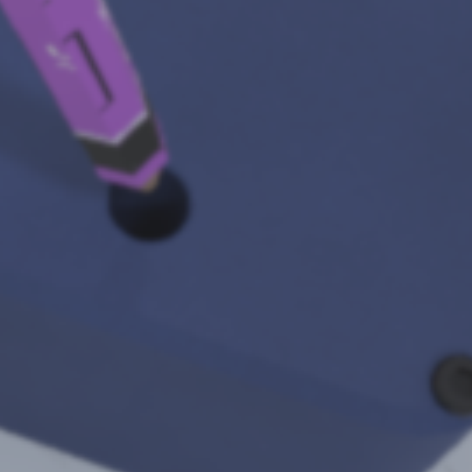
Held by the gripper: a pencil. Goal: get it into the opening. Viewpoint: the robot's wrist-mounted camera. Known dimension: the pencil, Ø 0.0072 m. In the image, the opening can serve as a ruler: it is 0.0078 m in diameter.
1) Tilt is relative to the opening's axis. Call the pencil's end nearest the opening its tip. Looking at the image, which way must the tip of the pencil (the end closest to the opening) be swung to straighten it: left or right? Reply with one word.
left
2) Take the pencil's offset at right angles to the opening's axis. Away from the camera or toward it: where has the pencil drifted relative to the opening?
Away from it
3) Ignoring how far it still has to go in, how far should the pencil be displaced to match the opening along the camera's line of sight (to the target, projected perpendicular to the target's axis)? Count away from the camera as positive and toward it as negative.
-0.8 mm
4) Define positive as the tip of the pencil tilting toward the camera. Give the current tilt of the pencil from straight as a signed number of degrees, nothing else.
-6
